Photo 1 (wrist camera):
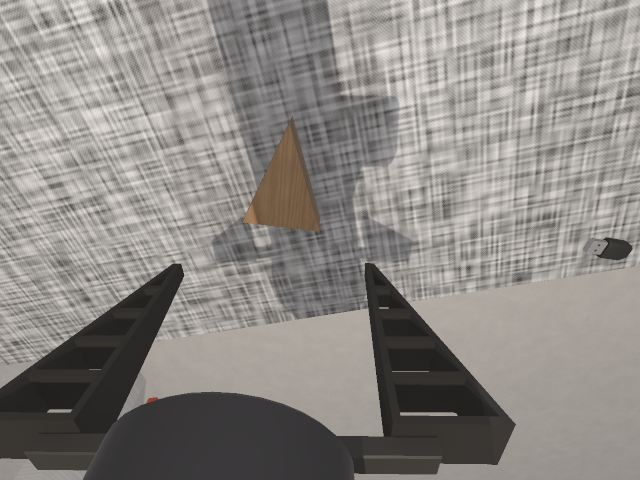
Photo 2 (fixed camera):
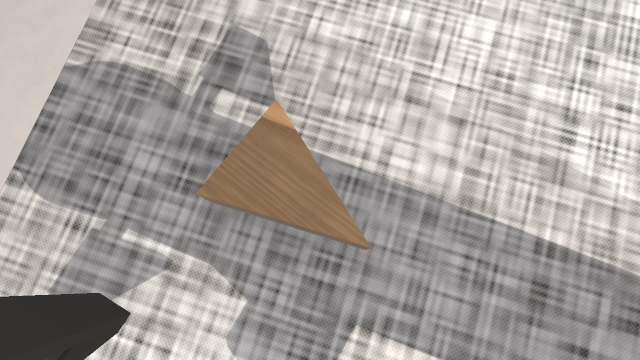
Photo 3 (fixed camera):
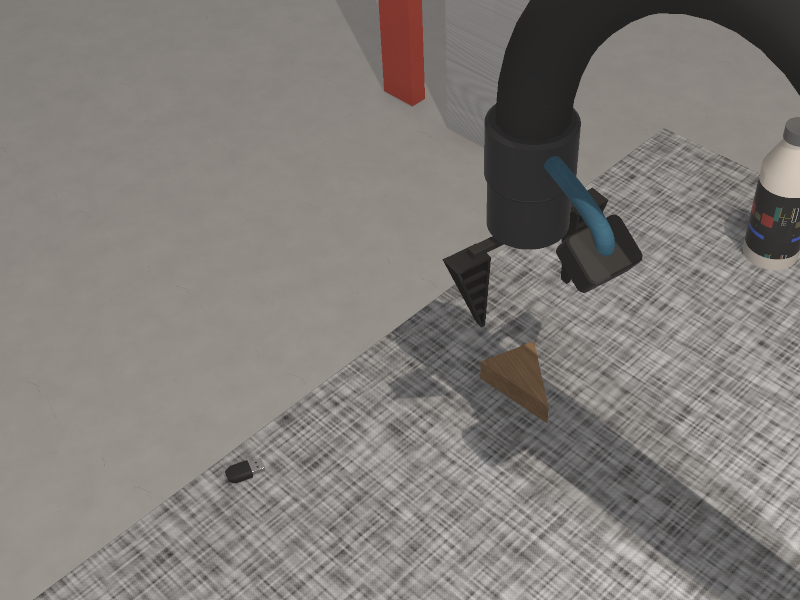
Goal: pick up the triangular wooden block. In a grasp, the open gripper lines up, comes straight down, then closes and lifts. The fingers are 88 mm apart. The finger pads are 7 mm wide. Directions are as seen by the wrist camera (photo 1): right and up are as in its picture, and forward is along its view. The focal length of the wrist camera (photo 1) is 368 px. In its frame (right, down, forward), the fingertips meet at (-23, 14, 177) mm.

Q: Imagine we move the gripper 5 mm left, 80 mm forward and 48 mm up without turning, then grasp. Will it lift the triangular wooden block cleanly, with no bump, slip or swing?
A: No

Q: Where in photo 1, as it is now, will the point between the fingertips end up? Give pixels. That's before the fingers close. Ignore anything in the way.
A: (280, 191)

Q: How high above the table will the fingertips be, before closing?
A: 27 mm
